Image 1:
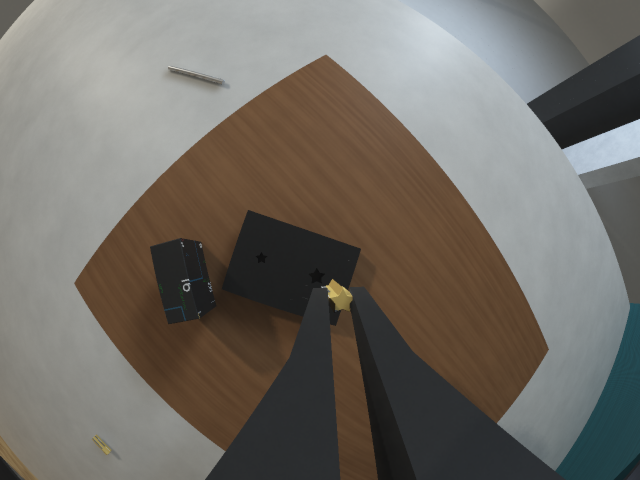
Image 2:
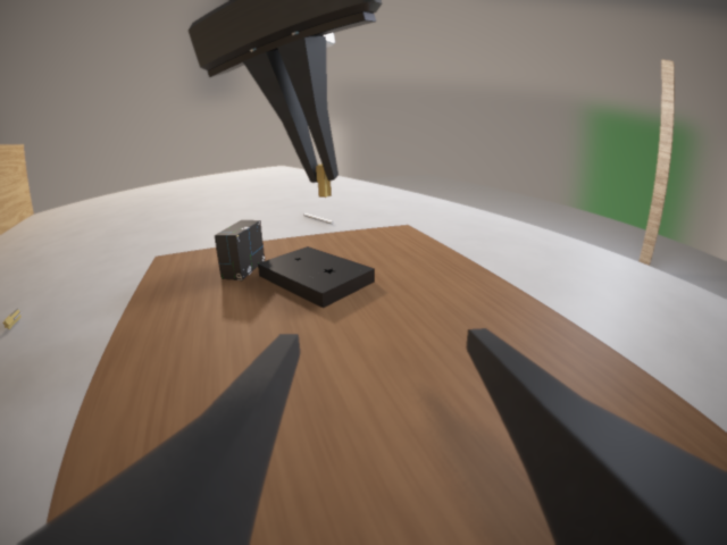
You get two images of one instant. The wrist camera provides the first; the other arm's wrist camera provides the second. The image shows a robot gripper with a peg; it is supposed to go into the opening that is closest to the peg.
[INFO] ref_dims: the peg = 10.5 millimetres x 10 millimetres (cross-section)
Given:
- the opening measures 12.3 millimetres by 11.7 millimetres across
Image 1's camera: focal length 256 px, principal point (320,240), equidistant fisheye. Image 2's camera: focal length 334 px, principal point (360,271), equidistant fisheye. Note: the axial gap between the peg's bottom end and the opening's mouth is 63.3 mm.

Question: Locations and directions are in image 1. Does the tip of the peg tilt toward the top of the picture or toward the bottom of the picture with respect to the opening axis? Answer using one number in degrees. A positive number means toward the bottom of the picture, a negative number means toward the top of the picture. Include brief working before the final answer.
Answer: Tip at (332,290)
20 mm back along its center line: (340,298)
If it were straight, that would be at (340,296)
The difference has a component of 2.3 px toward the bottom of the picture
At about 2.43 px/mm, that's 2.3 / 2.43 = 0.9 mm
Its tail end leans asin(0.9 / 20) = 3° that way, so its tip points toward the top of the picture
Answer: -3
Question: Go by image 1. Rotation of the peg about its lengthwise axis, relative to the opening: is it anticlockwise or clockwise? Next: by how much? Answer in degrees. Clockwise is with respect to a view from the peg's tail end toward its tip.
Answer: 0 degrees
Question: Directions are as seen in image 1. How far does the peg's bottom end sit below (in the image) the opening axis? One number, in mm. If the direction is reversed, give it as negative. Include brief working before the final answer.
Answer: Tip at (332,290), opening at (316,276)
Gap along the axis ≈ 63.3 mm
Pushed straight in, it lands at (316,278)
Its miss has a component of 2.0 px toward the bottom of the picture
Scale that way ≈ 1.37 px/mm
Offset = 2.0 / 1.37 = 1.5 mm
Answer: +1.5
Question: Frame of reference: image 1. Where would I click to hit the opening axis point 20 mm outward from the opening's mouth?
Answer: (320,279)
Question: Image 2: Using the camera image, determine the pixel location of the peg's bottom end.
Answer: (325,196)
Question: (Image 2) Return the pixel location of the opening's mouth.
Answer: (329,271)
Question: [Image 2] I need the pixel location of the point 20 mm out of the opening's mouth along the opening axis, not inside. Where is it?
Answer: (328,248)
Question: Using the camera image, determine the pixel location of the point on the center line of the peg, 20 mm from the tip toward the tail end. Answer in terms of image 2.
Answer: (323,171)
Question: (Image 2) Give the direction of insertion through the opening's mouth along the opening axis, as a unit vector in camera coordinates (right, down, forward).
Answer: [0.00, 0.92, 0.40]
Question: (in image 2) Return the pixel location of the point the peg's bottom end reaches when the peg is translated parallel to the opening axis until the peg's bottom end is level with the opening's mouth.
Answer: (327,271)
